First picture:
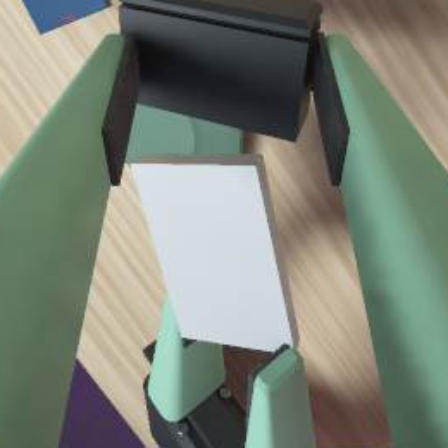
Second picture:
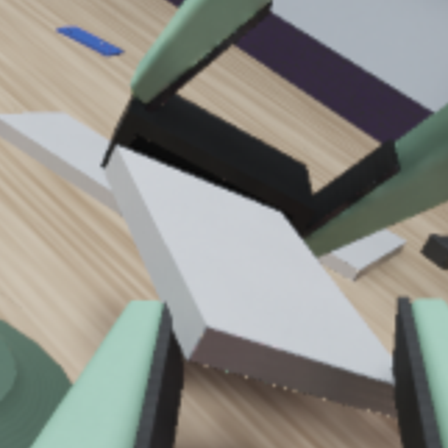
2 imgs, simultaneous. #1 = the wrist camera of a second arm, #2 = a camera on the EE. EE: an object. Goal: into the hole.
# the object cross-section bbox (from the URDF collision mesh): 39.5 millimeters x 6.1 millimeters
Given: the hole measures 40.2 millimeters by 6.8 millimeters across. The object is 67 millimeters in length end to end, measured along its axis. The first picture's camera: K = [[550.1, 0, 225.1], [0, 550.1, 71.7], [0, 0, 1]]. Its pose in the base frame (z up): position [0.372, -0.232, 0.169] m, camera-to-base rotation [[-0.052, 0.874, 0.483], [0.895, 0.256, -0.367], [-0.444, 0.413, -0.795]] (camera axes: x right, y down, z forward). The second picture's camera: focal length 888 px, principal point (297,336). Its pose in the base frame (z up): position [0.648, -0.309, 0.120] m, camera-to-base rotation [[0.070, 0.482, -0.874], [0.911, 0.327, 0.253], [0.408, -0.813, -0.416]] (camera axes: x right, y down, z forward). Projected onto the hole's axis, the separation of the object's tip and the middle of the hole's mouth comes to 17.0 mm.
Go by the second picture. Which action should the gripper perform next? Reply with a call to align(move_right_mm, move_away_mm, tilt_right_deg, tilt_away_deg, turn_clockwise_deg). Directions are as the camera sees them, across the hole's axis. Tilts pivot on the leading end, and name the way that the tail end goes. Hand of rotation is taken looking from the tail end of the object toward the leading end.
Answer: align(2.9, 5.4, -17, -2, 0)

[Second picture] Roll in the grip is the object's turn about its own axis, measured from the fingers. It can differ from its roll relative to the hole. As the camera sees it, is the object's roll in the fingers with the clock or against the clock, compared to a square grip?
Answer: with the clock
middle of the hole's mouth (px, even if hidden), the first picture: (216,106)
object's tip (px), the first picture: (194,159)
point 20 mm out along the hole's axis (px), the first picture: (214,163)
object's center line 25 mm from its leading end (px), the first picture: (212,231)
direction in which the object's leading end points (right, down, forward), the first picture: [-0.20, -0.92, -0.33]
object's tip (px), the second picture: (196,193)
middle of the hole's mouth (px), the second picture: (210,189)
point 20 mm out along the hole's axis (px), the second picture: (207,224)
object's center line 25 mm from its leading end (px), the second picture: (230,248)
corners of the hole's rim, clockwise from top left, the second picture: (136,134), (293,217), (278,240), (123,160)
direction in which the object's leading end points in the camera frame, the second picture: [-0.34, -0.53, 0.77]
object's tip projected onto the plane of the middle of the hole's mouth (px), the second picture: (199,165)
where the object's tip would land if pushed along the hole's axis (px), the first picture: (194,109)

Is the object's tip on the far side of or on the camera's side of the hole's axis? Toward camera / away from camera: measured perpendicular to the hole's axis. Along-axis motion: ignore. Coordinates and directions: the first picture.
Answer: camera's side
